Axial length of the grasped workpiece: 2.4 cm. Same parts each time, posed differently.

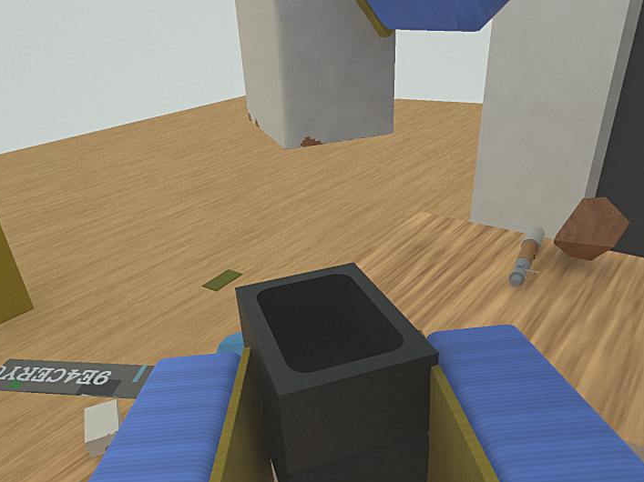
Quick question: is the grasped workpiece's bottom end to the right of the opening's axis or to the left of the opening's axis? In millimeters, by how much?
0.0 mm
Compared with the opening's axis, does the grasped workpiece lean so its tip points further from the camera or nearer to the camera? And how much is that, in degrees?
0.0 degrees
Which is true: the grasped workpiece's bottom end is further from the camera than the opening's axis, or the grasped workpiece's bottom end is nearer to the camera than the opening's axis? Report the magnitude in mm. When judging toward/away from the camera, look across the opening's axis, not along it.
0.0 mm
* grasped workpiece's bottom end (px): [313, 125]

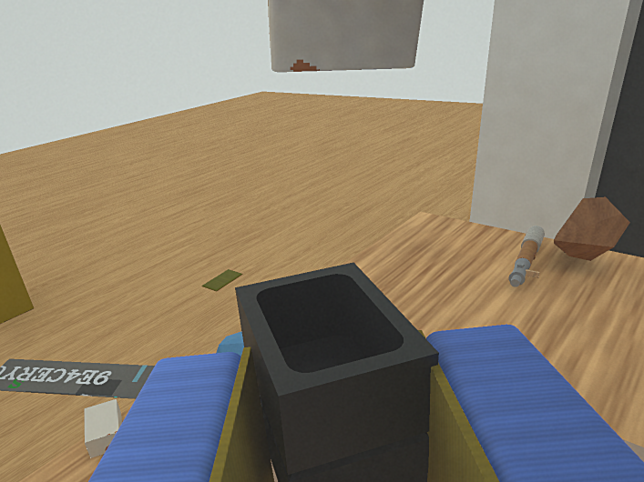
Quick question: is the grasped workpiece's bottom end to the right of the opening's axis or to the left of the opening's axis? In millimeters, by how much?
right, 2.0 mm
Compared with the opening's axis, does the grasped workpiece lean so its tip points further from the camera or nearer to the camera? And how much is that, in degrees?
further, 10.0 degrees
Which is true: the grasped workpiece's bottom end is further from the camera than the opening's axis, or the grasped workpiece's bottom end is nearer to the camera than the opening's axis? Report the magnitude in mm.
nearer, 5.3 mm
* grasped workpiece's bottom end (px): [331, 42]

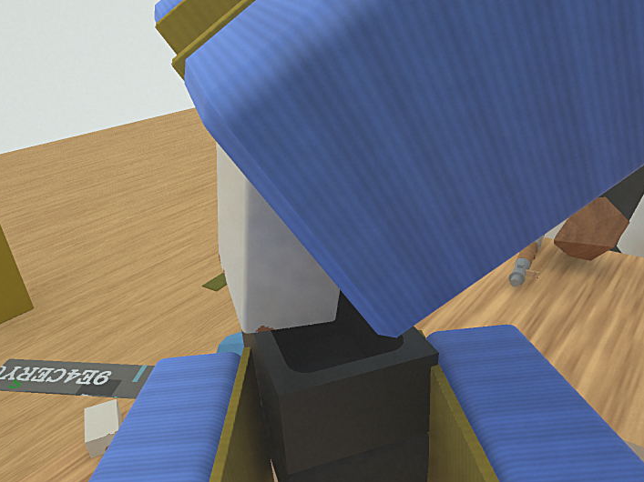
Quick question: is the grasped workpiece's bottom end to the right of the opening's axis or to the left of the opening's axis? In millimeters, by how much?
left, 5.9 mm
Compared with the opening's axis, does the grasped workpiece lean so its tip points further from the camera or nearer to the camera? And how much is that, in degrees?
further, 5.6 degrees
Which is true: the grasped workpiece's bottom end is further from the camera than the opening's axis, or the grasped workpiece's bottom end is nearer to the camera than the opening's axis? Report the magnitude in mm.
nearer, 0.9 mm
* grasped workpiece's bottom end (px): [272, 285]

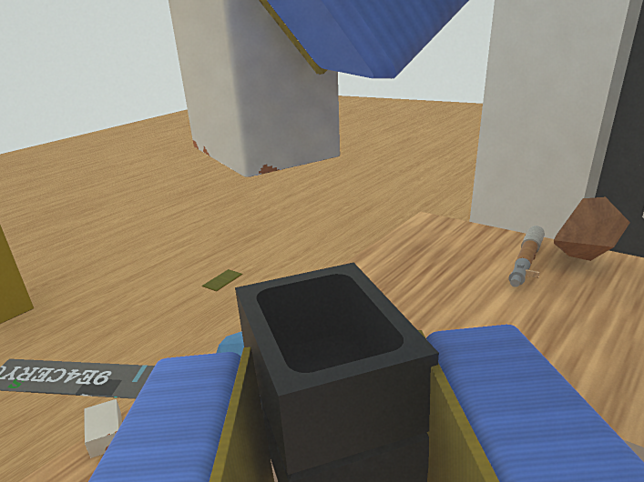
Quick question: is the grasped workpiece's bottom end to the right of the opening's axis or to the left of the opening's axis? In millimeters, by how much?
left, 5.6 mm
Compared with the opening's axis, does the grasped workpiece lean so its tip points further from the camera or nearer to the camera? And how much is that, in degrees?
0.0 degrees
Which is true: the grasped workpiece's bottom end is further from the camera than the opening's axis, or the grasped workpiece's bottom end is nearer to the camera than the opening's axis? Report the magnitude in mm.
further, 1.4 mm
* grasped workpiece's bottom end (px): [261, 150]

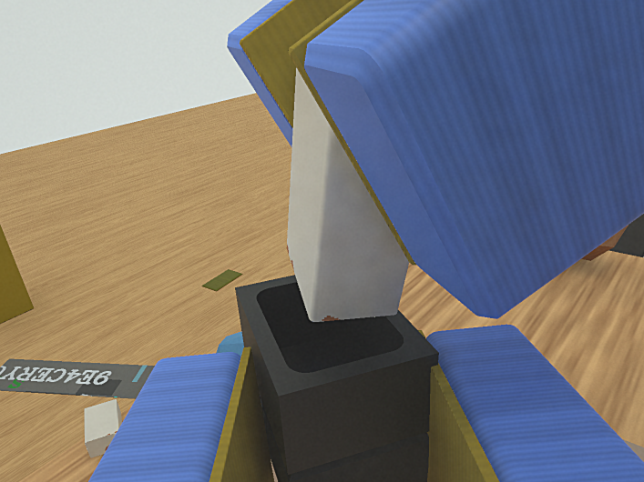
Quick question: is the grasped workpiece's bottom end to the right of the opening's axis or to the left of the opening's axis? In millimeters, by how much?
right, 1.9 mm
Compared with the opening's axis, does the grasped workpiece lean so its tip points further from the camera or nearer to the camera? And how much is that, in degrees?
further, 7.2 degrees
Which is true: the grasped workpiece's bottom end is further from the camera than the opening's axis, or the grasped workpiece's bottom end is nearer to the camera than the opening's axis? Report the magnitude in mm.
further, 2.3 mm
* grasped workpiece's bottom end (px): [337, 277]

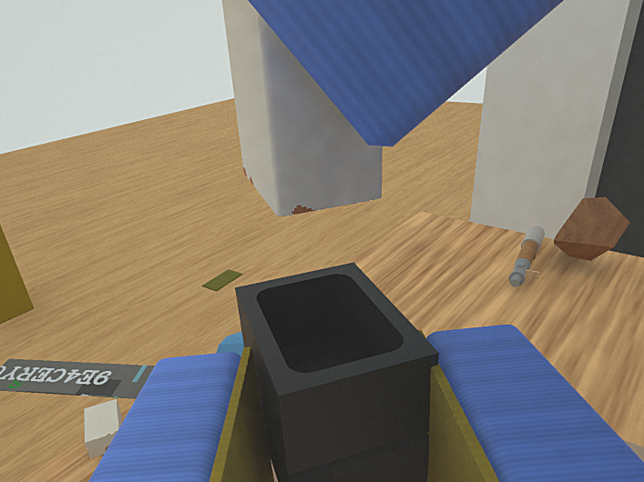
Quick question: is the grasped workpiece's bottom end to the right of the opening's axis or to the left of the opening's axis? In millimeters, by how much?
left, 1.1 mm
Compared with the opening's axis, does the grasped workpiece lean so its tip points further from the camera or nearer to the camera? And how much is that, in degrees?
nearer, 0.1 degrees
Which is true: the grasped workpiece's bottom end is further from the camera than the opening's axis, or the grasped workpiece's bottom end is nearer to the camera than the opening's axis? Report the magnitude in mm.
nearer, 1.2 mm
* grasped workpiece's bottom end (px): [305, 183]
